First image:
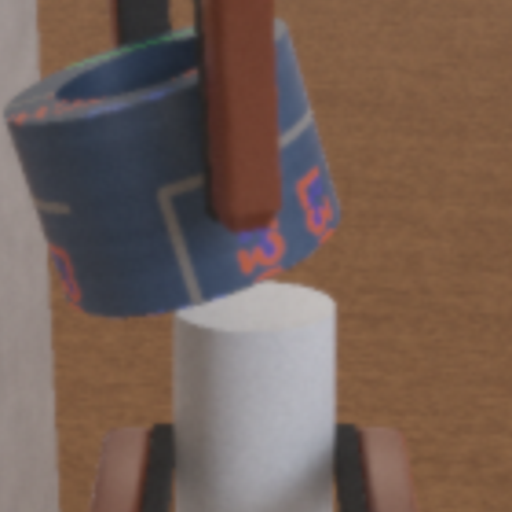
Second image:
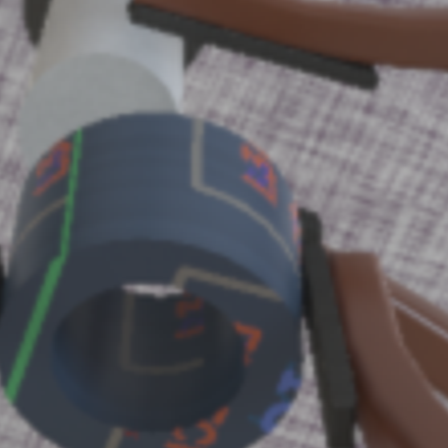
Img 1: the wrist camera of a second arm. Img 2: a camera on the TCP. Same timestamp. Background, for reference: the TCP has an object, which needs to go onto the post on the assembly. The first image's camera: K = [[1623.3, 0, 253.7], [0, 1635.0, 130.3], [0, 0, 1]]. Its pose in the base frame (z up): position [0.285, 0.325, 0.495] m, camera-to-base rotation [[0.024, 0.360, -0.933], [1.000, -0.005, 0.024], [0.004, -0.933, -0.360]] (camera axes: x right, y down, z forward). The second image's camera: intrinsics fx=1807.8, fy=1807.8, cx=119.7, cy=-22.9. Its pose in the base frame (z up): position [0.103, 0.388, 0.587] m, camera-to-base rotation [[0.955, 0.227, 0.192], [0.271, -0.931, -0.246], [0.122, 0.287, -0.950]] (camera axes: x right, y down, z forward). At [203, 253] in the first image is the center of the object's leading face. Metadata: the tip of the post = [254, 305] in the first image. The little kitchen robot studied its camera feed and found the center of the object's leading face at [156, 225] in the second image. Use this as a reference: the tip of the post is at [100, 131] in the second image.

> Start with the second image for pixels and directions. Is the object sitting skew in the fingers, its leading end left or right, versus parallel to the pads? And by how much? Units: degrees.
3° right
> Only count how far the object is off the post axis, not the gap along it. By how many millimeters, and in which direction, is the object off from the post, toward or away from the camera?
6.3 mm away from the camera
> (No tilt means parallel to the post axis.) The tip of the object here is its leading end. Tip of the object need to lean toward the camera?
No
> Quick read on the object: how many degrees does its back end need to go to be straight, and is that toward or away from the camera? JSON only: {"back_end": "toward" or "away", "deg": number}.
{"back_end": "toward", "deg": 17}
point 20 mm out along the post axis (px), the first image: [254, 108]
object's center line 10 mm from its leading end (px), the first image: [172, 155]
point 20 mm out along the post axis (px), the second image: [89, 205]
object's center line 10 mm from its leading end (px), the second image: [152, 294]
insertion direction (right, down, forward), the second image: [0.04, -0.25, 0.97]
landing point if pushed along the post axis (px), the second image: [157, 196]
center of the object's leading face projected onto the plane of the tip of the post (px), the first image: [204, 330]
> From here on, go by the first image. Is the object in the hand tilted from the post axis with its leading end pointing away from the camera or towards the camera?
away
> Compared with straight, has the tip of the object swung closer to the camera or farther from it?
farther
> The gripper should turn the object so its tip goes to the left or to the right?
So the tip goes to the left.
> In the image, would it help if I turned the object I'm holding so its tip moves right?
No
